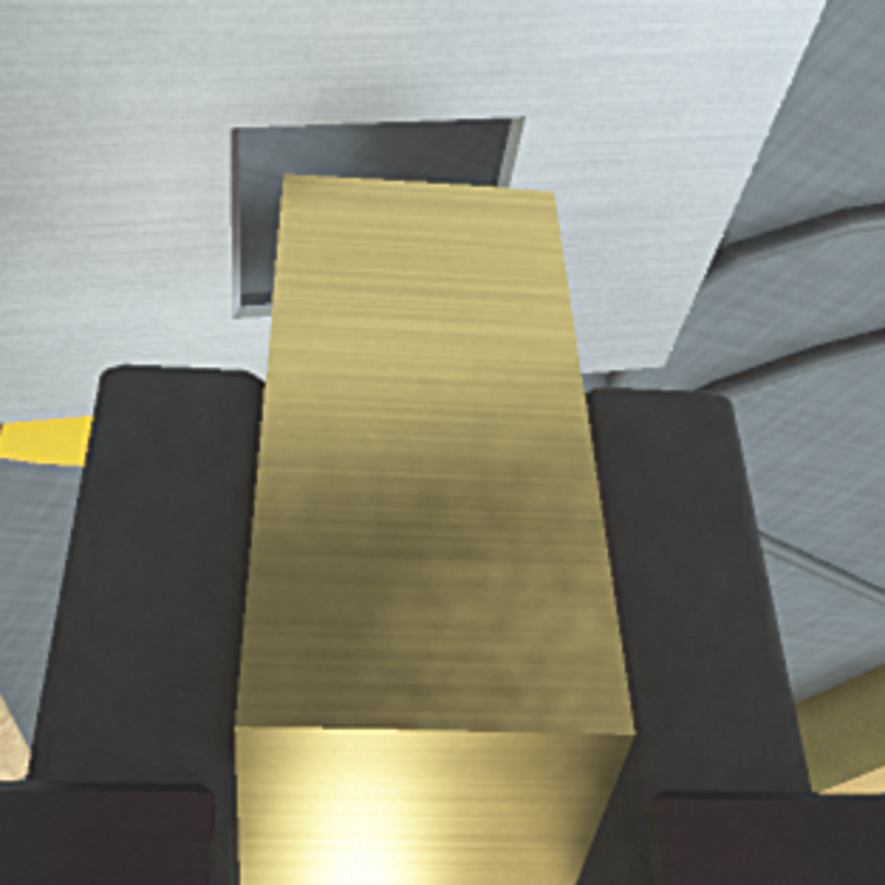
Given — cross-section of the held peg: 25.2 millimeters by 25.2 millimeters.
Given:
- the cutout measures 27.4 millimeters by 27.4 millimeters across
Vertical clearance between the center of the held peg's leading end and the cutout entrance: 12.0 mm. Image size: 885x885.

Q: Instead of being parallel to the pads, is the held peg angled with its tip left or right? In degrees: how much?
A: 0 degrees
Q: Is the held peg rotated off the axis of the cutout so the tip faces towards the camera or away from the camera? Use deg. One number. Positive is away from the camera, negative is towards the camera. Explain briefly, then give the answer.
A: If it were straight, the held peg would be seen about 52° from end-on
It's seen about 41° from end-on
Its rear end leans 52 - 41 = 11° towards the camera, so its tip points away from the camera
=> +11
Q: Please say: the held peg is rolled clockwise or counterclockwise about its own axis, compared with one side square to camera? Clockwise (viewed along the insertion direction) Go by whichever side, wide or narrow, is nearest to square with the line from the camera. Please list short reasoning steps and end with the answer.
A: Across its tip, its midline runs from (282, 278) to (534, 292)
Square to the camera, that would run from (283, 287) to (535, 283)
So it's rolled about 5° clockwise
=> Clockwise
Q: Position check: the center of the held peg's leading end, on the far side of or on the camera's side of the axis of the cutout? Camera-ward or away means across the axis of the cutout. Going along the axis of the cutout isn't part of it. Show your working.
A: Tip at (409, 285), cutout at (369, 224)
Gap along the axis ≈ 12.0 mm
Pushed straight in, it lands at (389, 196)
Its miss has a component of 22.6 px towards the camera
Scale that way ≈ 6.37 px/mm
Offset = 22.6 / 6.37 = 3.5 mm
=> Camera's side
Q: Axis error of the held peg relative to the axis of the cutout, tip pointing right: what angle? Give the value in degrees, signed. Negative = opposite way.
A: +8
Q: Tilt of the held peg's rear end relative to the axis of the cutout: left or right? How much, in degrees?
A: 8 degrees left
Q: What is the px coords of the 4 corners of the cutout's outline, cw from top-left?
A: (240, 135), (514, 124), (475, 296), (241, 313)
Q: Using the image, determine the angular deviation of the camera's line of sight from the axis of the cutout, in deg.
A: 49
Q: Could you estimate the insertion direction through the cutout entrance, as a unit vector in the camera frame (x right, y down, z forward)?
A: [-0.20, -0.82, 0.53]
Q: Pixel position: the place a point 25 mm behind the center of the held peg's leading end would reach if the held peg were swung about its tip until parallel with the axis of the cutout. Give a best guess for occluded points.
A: (459, 500)
